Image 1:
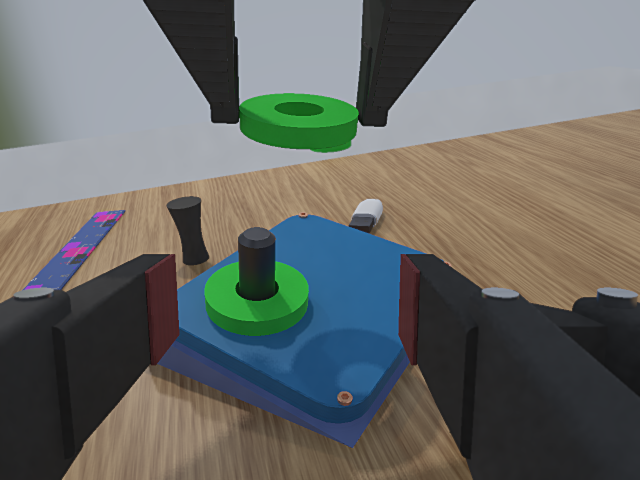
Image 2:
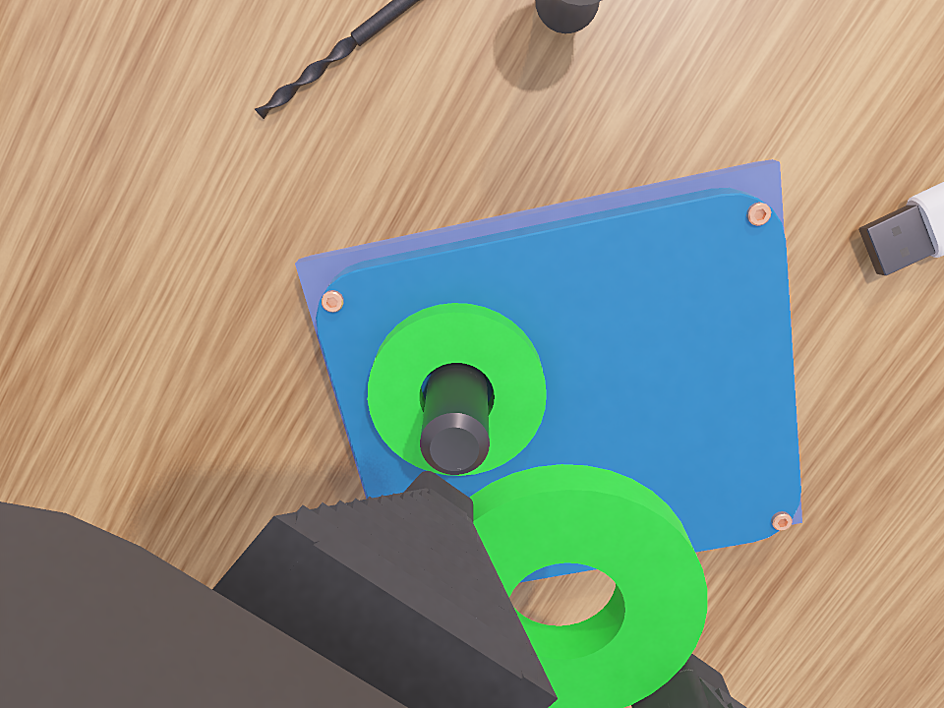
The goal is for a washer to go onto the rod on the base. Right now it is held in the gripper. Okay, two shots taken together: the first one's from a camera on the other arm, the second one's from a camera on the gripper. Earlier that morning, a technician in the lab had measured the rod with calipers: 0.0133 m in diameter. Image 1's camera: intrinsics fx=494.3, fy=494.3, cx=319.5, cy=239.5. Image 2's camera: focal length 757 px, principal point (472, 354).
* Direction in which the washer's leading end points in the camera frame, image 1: [-0.06, 0.86, 0.51]
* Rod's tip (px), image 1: (256, 233)
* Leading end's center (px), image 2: (560, 580)
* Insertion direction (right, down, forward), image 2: [0.00, -0.36, 0.93]
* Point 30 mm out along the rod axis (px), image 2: (450, 544)
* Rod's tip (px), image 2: (454, 449)
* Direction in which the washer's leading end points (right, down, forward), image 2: [0.00, -0.36, 0.93]
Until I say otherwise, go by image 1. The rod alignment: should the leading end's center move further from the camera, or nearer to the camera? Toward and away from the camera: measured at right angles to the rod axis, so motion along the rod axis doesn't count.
Nearer
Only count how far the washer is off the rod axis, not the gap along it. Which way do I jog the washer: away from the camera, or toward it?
toward
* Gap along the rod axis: 35.2 mm
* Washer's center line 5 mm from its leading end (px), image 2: (564, 603)
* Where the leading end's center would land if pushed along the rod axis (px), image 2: (540, 461)
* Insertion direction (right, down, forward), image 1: [-0.06, 0.86, 0.51]
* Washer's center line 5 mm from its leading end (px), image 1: (299, 114)
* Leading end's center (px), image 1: (298, 129)
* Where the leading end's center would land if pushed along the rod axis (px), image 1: (295, 221)
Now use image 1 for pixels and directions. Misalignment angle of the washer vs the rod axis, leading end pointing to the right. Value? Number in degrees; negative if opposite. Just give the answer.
0
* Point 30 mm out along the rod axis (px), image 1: (256, 152)
